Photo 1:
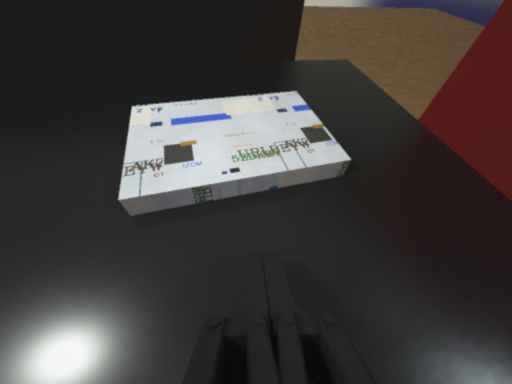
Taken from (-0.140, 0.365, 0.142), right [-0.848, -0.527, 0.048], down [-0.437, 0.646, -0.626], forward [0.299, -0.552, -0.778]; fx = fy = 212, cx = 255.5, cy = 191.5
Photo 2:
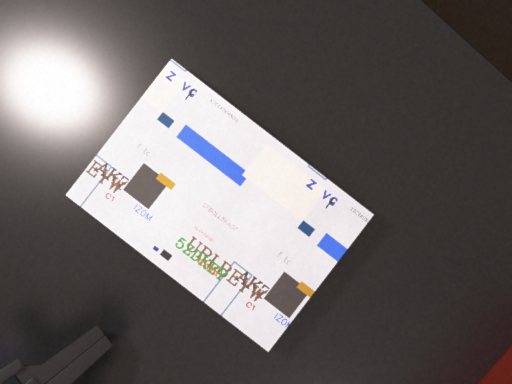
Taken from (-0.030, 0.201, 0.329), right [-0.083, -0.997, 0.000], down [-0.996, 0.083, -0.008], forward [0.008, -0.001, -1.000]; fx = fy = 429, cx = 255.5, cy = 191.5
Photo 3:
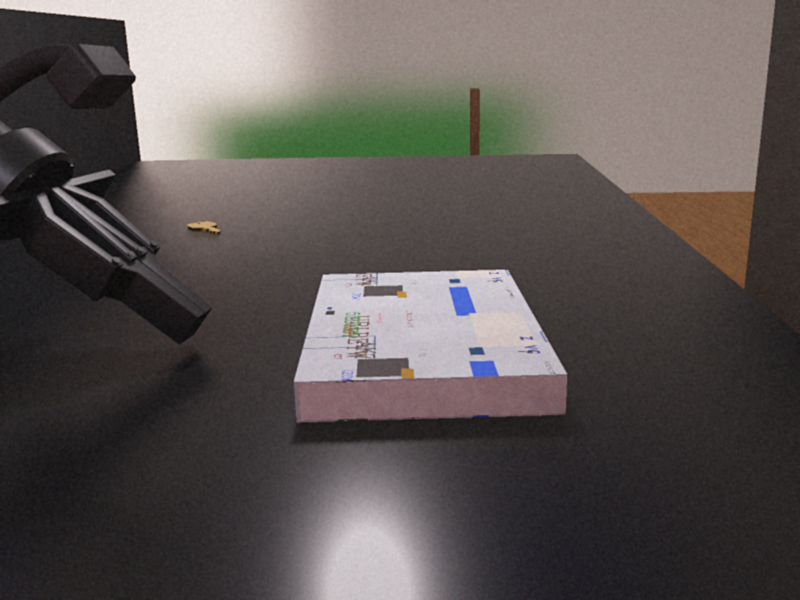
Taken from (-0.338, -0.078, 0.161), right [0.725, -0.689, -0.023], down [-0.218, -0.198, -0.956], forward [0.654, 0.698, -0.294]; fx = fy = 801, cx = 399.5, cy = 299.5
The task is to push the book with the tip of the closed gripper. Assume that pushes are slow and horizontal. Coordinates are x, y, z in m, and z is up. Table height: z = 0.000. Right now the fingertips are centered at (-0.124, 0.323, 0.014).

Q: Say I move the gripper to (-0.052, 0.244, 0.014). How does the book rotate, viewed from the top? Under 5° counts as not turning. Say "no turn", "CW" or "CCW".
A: no turn

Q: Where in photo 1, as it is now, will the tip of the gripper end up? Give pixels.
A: (237, 151)

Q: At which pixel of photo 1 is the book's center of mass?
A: (232, 139)

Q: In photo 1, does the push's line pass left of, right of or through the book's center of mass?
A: Through it

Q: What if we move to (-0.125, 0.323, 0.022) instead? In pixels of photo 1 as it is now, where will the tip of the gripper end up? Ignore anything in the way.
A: (263, 263)

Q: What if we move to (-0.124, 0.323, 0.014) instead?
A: (260, 268)

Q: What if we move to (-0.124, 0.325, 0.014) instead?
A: (258, 270)

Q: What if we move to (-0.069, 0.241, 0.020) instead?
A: (254, 151)

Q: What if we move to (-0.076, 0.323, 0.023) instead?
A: (197, 221)
